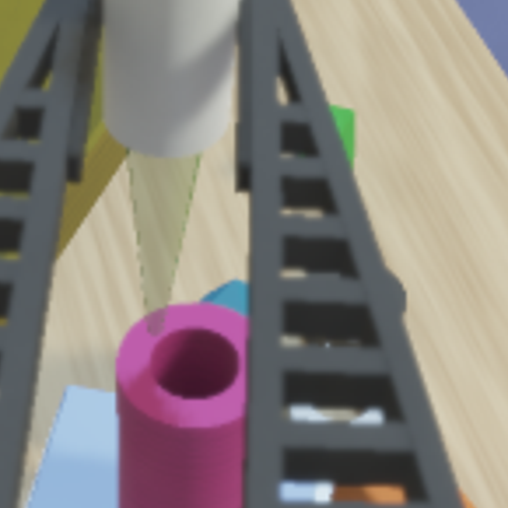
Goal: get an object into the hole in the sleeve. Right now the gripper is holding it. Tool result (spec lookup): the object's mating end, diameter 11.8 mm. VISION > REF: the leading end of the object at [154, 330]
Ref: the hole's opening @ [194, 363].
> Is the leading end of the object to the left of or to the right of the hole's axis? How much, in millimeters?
Left, 6.7 mm
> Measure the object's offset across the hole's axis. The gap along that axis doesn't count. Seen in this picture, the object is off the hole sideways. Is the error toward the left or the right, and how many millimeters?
Toward the left, 6.7 mm
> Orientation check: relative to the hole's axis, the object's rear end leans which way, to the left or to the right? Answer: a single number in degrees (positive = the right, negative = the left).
1.3
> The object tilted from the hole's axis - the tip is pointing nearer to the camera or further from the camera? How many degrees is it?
Nearer, 0.4°
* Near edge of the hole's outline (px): [193, 399]
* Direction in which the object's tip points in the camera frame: [0.03, 0.79, 0.62]
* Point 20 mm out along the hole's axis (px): [199, 285]
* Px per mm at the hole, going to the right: 6.1
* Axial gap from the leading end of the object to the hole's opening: 8.4 mm
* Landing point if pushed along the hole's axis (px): [153, 361]
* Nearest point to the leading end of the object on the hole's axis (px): [196, 331]
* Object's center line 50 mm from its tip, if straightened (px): [158, 100]
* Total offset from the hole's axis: 6.7 mm
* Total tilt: 1.4°
